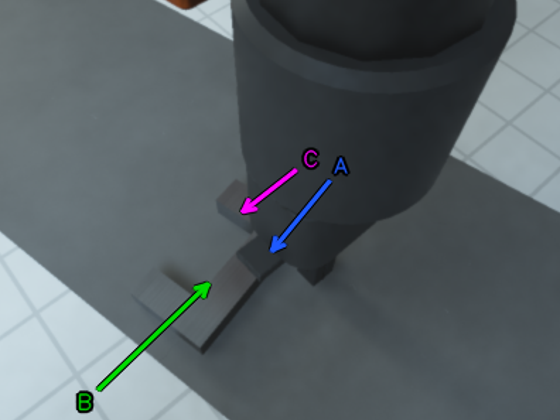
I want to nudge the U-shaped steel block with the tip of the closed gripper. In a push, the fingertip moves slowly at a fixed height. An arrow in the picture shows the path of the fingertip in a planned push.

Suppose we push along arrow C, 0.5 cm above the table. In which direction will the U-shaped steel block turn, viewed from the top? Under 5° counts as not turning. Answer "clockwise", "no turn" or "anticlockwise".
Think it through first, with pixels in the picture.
The push goes from [295, 170] to [243, 211].
In the picture, it goes mostly left.
The center of mass is at [227, 266].
The push's line passes above the center of mass.
Pushing left, above the center of mass, turns it counterclockwise.
Answer: anticlockwise
